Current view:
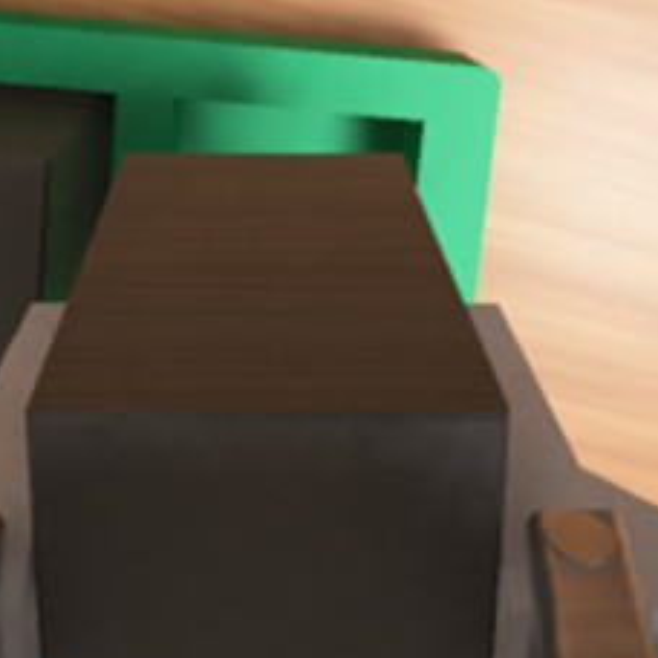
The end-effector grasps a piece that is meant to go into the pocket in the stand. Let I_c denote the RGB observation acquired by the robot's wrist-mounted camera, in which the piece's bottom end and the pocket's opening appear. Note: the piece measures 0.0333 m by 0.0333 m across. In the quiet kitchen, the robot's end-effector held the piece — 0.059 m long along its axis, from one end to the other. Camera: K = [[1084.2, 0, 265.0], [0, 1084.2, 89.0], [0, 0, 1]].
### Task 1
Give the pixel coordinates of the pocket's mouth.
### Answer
[287, 231]
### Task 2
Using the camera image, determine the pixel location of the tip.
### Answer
[263, 278]
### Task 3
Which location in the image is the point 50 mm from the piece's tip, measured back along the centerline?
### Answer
[266, 539]
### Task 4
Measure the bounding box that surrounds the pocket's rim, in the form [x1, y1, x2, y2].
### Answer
[154, 97, 425, 360]
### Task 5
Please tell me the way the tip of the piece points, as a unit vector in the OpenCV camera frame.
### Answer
[-0.01, -0.25, 0.97]
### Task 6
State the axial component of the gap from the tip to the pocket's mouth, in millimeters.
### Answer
31.8 mm
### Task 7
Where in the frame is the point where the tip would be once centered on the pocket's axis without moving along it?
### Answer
[292, 299]
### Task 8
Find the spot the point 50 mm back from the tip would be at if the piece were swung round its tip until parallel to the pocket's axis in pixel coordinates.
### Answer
[261, 476]
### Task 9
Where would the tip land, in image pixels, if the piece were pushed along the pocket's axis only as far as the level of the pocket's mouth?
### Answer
[263, 214]
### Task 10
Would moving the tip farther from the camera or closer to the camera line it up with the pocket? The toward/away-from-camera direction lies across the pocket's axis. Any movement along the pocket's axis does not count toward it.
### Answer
Farther
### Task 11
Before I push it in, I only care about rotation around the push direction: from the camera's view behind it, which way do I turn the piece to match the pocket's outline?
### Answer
Clockwise
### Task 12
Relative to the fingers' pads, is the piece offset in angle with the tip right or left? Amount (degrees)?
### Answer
0°
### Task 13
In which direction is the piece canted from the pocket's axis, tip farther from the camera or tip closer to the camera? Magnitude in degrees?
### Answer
Closer, 6°
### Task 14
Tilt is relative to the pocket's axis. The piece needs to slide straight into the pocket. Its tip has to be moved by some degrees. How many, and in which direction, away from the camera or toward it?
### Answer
6 degrees, away from the camera.
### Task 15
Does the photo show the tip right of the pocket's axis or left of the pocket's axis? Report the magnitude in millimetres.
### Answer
Left, 3.6 mm
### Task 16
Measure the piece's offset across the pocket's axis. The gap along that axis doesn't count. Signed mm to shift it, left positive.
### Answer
-3.6 mm
